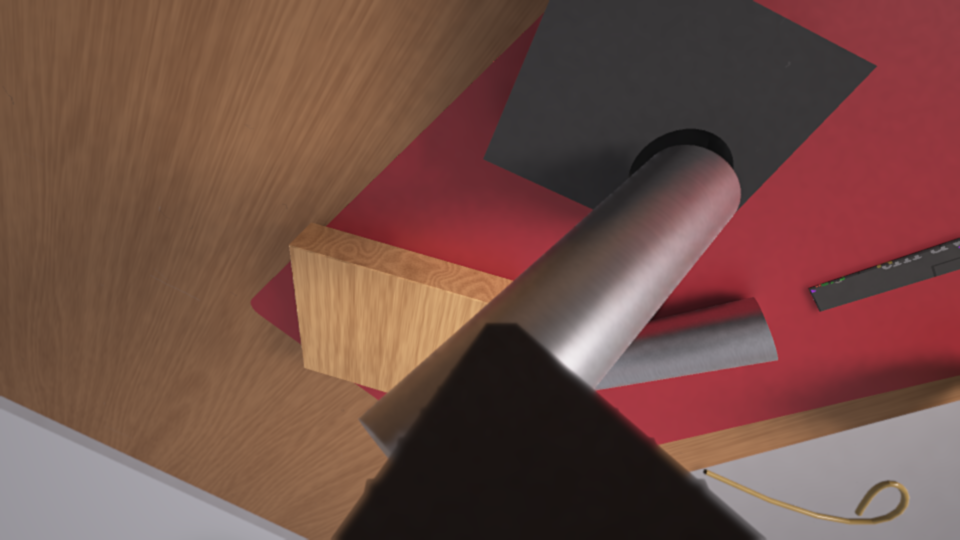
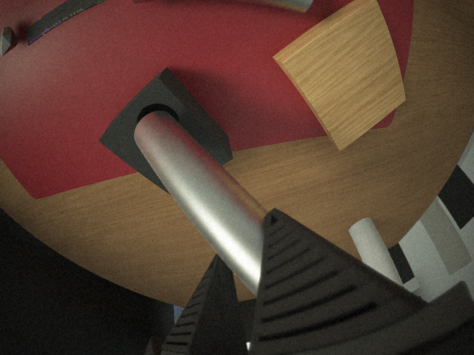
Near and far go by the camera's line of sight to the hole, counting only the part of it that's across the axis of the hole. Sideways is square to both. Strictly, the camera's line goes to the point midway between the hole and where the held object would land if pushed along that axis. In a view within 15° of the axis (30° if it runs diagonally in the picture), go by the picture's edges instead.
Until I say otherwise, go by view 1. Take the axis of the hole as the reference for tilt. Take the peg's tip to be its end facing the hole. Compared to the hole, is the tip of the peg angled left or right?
Right.
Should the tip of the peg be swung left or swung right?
It should be swung left.
